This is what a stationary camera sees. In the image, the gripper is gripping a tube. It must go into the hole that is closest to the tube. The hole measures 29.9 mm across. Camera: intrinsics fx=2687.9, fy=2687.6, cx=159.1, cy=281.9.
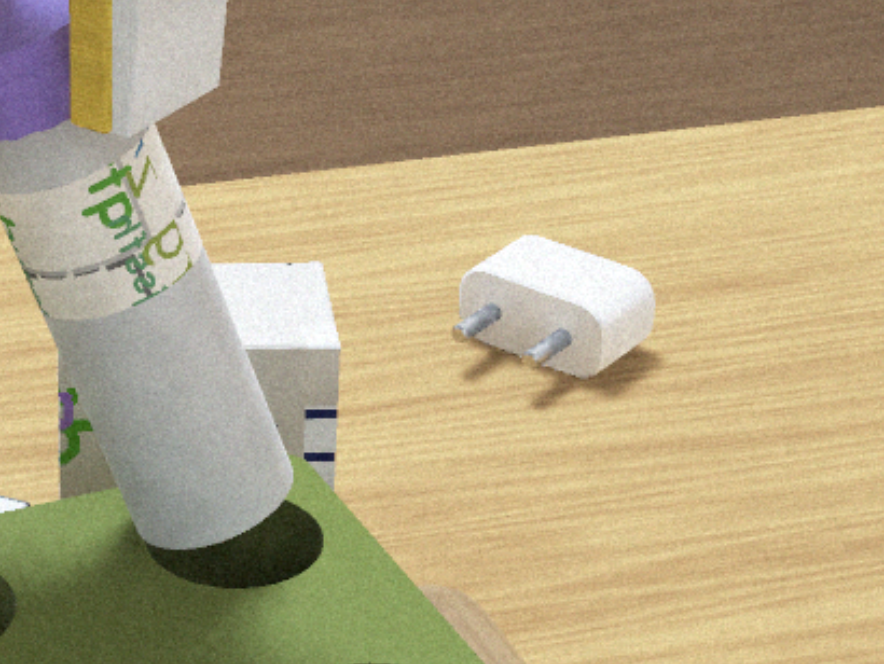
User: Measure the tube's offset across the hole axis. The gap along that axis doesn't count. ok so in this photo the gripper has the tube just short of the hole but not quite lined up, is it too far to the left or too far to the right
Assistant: too far to the left
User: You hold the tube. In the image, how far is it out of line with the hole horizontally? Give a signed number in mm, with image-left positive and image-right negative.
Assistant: +3.1 mm
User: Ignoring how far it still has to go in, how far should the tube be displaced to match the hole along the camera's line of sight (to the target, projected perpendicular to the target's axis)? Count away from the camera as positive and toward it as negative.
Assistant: -3.7 mm
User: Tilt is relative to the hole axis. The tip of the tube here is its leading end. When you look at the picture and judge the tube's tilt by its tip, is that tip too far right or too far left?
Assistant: The tip is too far right.
